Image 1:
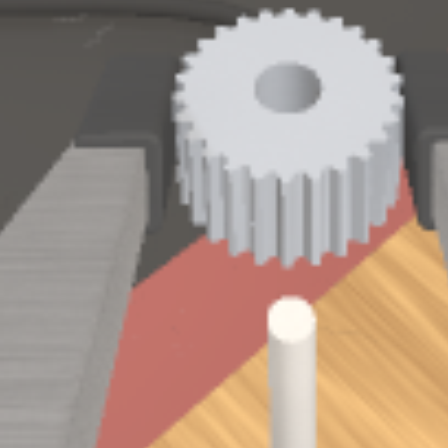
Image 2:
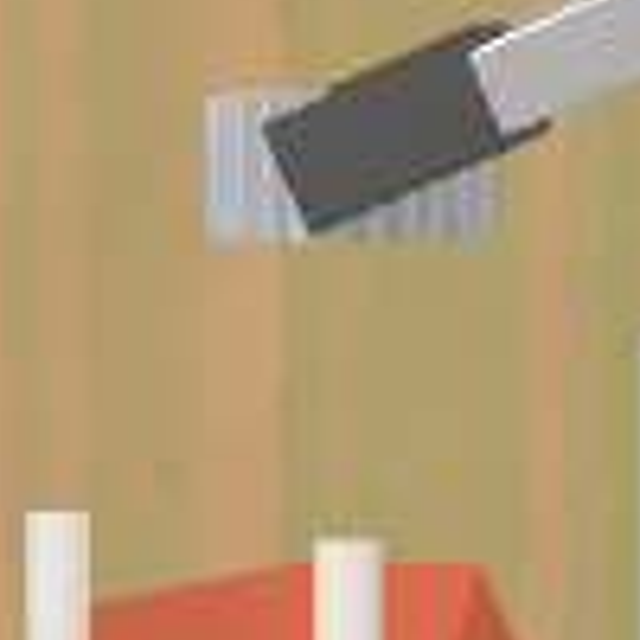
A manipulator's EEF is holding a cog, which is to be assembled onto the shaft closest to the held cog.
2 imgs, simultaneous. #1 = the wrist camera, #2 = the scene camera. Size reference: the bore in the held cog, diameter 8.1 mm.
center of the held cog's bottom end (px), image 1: (289, 169)
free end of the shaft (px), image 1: (291, 319)
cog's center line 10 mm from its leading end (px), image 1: (288, 108)
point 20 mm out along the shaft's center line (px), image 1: (289, 214)
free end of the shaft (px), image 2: (346, 542)
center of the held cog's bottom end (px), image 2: (351, 237)
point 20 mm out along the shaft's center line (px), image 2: (345, 330)
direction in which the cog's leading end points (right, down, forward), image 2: [0.00, 0.99, 0.13]
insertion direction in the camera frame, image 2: [-0.01, 0.99, 0.13]
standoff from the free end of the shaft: 29 mm
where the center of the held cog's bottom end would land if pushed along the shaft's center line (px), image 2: (353, 542)
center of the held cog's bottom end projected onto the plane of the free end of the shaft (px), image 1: (291, 324)
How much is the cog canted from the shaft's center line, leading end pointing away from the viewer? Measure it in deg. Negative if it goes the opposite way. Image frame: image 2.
0
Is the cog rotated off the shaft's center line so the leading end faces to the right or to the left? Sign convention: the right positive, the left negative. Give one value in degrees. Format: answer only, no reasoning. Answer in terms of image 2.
0
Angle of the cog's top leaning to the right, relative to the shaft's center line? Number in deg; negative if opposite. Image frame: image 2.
0
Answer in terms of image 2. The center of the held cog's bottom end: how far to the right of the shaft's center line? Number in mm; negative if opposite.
1
